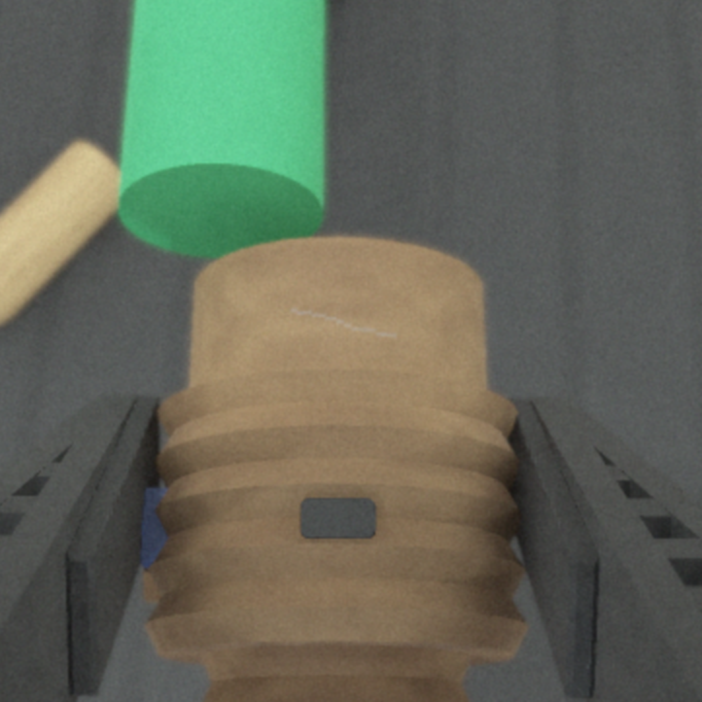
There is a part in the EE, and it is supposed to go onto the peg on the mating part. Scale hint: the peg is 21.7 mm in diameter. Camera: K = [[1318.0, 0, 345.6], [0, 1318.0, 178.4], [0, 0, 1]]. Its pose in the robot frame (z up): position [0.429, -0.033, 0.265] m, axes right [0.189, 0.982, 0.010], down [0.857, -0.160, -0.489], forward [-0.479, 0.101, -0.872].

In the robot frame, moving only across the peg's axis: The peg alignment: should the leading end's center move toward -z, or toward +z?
+z
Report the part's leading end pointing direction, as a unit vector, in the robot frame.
[-0.98, 0.19, 0.08]
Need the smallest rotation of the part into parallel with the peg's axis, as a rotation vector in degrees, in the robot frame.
[-1, -5, 0]
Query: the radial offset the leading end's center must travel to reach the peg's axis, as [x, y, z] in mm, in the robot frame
[-2.3, -12.3, 7.4]
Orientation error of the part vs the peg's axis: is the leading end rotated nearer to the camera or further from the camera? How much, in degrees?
Nearer, 5°
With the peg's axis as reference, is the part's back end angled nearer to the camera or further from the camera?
Further
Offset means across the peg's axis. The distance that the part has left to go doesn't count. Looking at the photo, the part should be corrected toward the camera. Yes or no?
Yes
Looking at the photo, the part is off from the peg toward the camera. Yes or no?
No
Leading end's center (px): (338, 289)
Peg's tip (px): (221, 214)
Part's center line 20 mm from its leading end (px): (337, 473)
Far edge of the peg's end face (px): (223, 258)
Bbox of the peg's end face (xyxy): [117, 163, 322, 258]
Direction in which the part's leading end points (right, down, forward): [0.00, -0.91, 0.41]
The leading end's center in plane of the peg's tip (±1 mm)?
No
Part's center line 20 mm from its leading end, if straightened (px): (339, 469)
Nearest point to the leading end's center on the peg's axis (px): (218, 259)
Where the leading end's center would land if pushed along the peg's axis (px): (338, 245)
